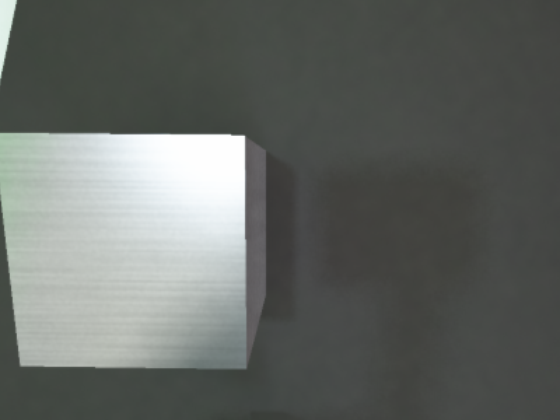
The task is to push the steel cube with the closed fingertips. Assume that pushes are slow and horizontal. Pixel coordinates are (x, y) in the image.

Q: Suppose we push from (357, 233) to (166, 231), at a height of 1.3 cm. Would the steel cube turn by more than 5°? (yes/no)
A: no
